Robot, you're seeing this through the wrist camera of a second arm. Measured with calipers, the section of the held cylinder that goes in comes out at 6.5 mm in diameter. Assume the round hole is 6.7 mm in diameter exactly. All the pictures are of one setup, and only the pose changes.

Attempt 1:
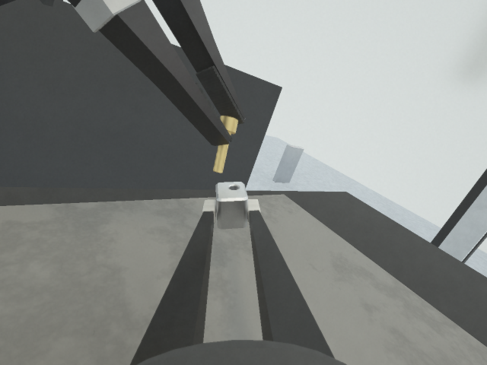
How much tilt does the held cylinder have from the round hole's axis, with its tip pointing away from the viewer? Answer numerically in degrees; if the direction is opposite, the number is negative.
-22.7
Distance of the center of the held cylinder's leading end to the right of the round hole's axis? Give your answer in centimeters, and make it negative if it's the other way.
-1.06
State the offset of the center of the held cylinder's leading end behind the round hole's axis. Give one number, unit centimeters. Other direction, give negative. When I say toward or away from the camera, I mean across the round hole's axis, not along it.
+0.49
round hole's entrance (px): (234, 187)
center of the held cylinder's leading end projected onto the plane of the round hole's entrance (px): (218, 184)

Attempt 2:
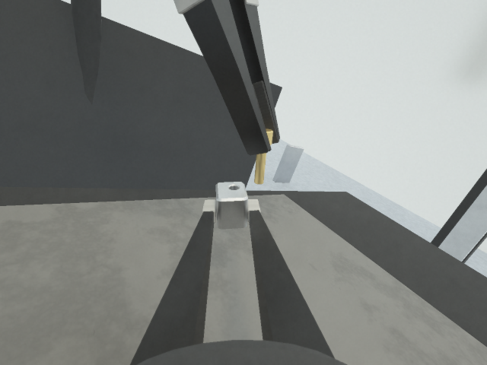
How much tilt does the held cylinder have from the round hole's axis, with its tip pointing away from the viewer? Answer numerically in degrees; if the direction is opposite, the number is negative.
-4.9
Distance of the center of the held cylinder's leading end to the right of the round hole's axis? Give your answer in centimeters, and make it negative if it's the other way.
+1.65
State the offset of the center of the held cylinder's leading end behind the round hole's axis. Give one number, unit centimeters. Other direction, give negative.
+0.66
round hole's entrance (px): (234, 187)
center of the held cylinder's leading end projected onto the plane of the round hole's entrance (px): (258, 183)

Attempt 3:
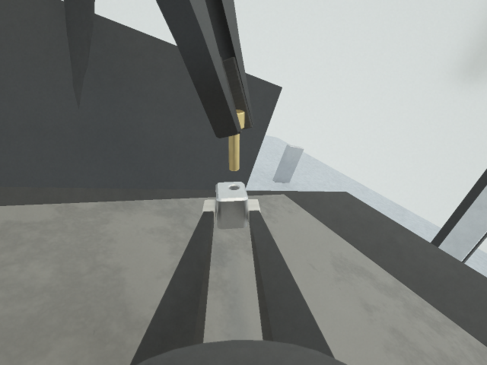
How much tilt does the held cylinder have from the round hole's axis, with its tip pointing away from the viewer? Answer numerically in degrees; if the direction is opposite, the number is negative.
+0.4
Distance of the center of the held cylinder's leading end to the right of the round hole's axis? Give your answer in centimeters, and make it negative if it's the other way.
0.00
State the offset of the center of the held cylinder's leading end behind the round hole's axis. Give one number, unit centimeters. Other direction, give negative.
0.00
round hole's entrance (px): (234, 187)
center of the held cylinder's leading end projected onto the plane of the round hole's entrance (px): (233, 187)

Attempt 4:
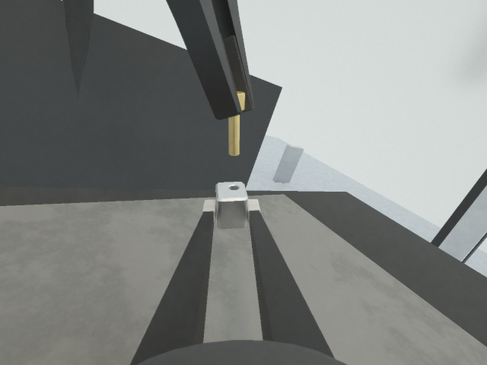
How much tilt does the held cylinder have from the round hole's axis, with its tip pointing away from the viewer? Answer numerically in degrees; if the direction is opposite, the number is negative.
0.0
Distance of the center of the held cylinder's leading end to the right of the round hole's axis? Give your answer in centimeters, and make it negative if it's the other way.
0.00
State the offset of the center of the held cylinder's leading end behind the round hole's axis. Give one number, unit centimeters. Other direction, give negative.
0.00
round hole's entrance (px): (234, 187)
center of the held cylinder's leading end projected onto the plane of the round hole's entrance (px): (234, 187)

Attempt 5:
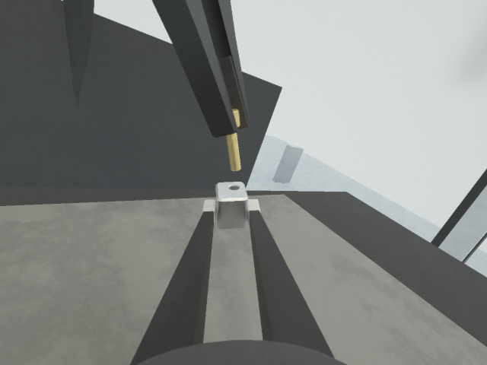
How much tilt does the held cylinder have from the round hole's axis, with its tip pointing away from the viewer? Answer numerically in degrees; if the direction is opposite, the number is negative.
-2.0
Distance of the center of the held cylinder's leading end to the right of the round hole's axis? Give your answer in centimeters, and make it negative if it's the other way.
+0.12
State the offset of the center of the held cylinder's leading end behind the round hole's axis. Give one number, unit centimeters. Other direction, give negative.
-0.13
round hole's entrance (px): (234, 187)
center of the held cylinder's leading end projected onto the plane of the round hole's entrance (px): (235, 188)

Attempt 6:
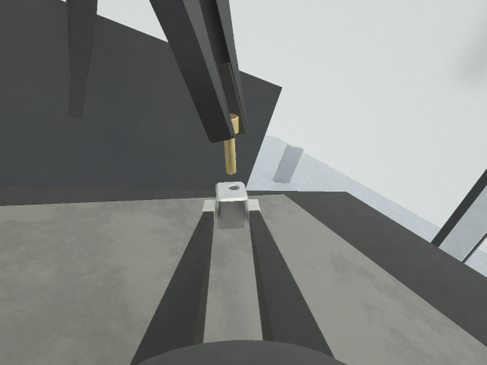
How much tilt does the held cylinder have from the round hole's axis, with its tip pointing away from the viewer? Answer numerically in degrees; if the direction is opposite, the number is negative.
+5.3
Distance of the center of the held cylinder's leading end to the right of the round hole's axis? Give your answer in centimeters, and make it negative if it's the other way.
-0.18
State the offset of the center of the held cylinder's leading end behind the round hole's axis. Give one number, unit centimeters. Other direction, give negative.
+0.03
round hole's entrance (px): (234, 187)
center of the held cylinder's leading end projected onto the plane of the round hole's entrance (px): (231, 187)

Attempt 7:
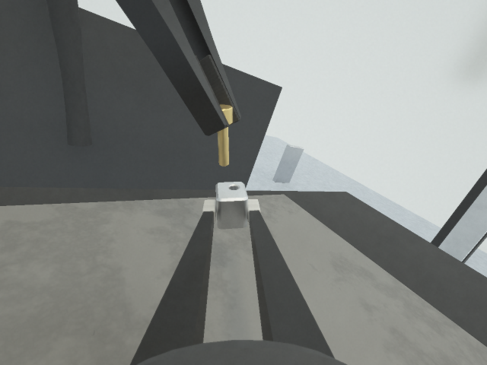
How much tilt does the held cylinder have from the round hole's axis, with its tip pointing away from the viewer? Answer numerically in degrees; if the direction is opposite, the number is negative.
+3.5
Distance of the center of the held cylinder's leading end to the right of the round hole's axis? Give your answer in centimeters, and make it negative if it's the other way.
-0.63
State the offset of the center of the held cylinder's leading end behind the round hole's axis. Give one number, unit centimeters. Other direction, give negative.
+0.30
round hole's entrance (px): (234, 187)
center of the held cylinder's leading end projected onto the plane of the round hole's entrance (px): (224, 185)

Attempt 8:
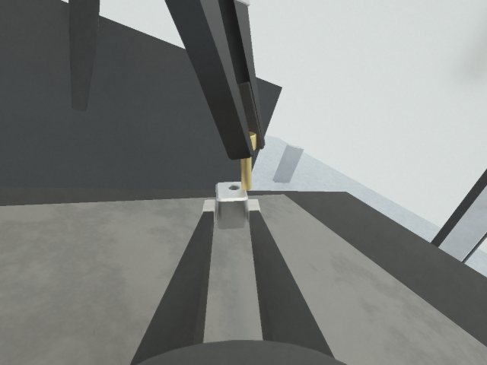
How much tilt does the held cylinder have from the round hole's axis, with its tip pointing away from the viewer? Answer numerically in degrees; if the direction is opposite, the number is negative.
-0.2
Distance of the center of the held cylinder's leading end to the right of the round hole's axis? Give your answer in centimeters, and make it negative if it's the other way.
+0.82
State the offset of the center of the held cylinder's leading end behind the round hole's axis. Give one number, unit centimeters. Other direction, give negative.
-0.25
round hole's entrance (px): (234, 187)
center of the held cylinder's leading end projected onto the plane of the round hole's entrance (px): (246, 189)
